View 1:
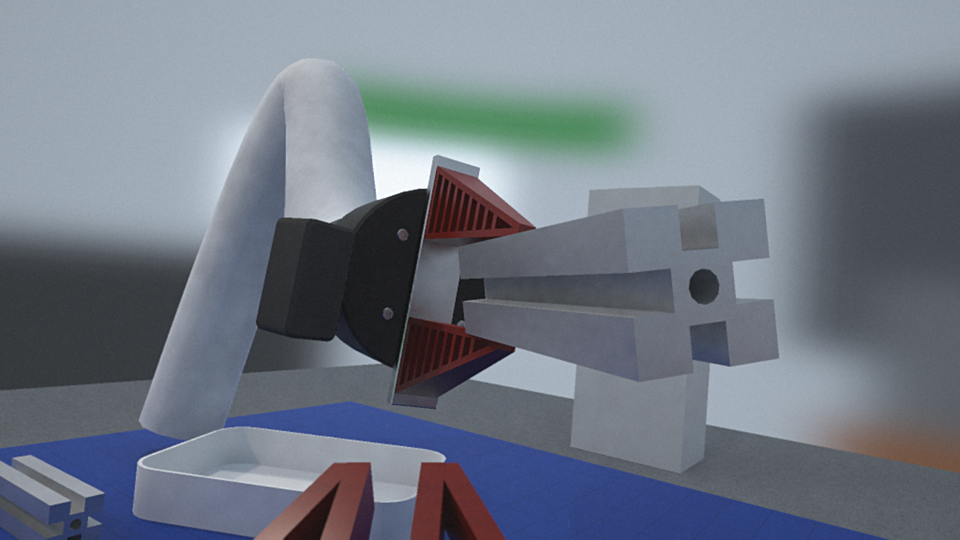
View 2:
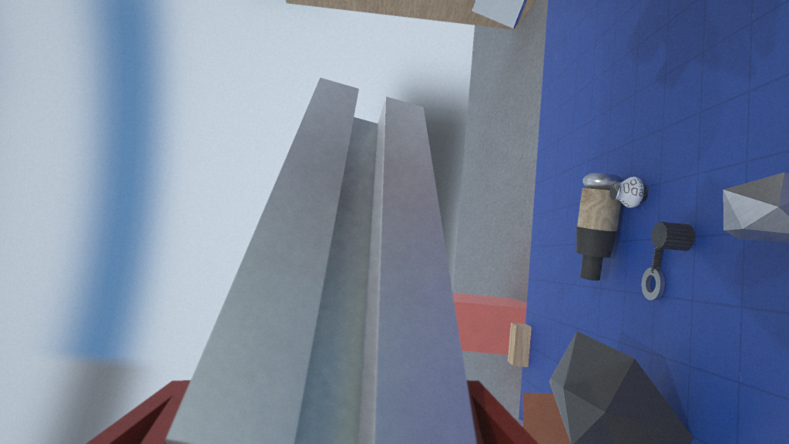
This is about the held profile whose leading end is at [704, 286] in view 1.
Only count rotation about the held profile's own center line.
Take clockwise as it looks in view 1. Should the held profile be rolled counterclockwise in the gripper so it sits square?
No
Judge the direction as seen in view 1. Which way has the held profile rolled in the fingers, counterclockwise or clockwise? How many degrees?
Counterclockwise, 16°
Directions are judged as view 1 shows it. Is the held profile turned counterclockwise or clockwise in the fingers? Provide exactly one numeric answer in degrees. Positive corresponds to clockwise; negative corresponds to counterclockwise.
-16
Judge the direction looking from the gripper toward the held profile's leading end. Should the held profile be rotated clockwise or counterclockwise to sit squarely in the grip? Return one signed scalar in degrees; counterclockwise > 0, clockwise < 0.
16
